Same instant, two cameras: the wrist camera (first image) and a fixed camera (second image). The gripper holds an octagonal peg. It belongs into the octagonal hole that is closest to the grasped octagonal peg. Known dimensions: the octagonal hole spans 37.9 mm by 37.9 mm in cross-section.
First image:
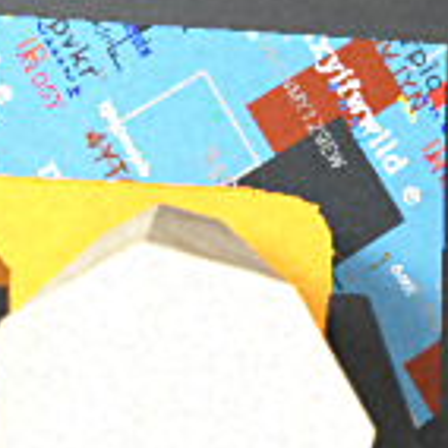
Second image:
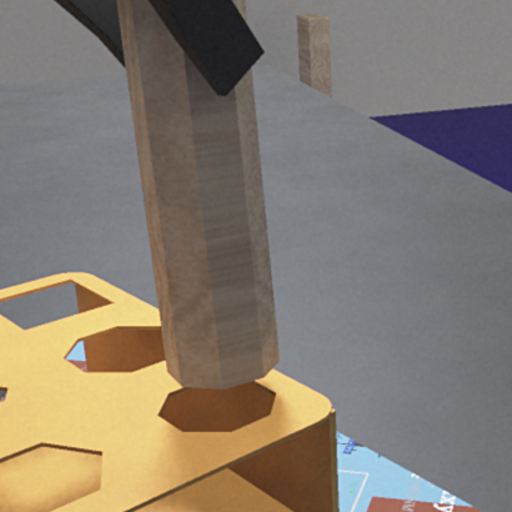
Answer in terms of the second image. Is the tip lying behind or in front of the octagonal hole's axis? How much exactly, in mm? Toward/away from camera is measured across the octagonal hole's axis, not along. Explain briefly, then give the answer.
Tip at (224, 366), octagonal hole at (218, 403)
Gap along the axis ≈ 9.6 mm
Pushed straight in, it lands at (226, 391)
Its miss has a component of 11.9 px away from the viewer
Scale that way ≈ 1.36 px/mm
Offset = 11.9 / 1.36 = 8.8 mm
Final answer: 8.8 mm behind

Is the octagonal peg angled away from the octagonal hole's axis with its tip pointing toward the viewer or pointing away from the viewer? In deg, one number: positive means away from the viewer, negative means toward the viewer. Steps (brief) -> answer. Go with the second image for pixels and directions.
Tip at (224, 366)
50 mm back along its center line: (207, 227)
If it were straight, that would be at (212, 230)
The difference has a component of 3.1 px away from the viewer
At about 0.95 px/mm, that's 3.1 / 0.95 = 3.3 mm
Its back end leans asin(3.3 / 50) = 4° that way, so its tip points toward the viewer
Final answer: -4
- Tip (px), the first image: (169, 288)
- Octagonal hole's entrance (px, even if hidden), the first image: (189, 315)
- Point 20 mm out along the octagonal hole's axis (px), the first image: (197, 330)
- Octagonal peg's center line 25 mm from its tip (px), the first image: (169, 302)
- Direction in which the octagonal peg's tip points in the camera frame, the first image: [-0.02, 0.14, 0.99]
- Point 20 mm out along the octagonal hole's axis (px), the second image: (213, 351)
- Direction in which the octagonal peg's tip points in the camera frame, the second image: [0.04, 0.95, 0.31]
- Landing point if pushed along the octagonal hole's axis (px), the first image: (166, 282)
